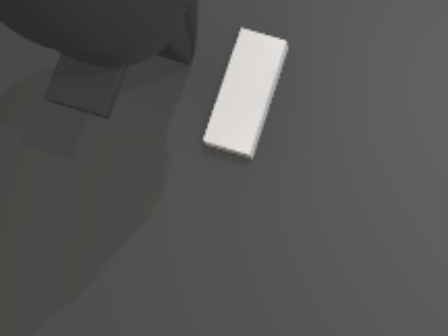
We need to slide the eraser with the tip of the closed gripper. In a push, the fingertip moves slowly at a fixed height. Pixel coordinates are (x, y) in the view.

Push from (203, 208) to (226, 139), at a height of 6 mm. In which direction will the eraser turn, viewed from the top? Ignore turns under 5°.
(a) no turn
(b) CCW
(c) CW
a

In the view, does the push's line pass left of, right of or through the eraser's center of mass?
Through it

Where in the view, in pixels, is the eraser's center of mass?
(246, 93)

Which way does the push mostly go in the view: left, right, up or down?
up
